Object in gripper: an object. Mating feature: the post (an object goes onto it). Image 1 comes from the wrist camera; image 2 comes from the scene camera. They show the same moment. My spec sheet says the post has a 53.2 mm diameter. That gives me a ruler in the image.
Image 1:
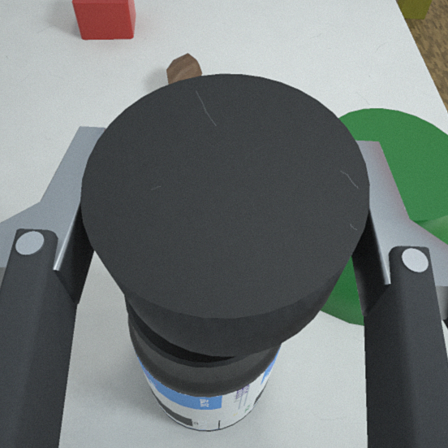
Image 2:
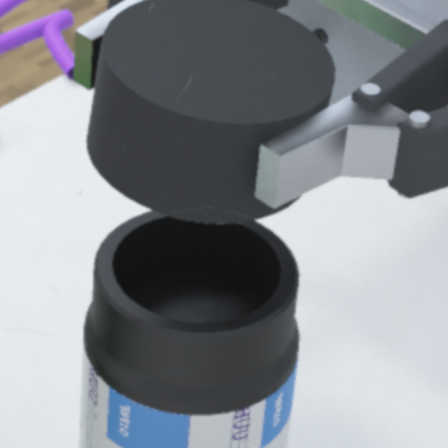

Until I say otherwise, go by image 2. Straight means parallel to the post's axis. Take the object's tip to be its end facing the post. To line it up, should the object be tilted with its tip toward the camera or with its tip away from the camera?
Tilt it 2° with its tip away from the camera.
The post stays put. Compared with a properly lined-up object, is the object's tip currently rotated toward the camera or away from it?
The tip is rotated 2° toward the camera.
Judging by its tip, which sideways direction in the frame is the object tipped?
Left
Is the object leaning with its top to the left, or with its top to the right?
Top to the right
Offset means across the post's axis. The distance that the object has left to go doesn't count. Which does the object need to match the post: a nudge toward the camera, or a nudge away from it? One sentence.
It needs a nudge toward the camera.
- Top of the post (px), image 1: [208, 277]
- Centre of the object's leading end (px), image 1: [228, 236]
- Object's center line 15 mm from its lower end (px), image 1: [227, 207]
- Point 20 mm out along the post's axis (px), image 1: [208, 245]
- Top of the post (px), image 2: [196, 266]
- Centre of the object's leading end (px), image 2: [198, 154]
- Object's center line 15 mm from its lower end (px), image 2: [208, 105]
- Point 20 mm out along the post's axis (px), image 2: [201, 206]
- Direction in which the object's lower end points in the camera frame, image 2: [-0.07, 0.78, 0.63]
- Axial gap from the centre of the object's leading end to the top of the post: 31.6 mm
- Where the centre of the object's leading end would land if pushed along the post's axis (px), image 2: [190, 250]
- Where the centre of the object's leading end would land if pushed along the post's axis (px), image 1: [225, 289]
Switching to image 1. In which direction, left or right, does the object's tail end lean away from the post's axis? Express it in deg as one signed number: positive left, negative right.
3
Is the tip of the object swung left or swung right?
It's swung right.
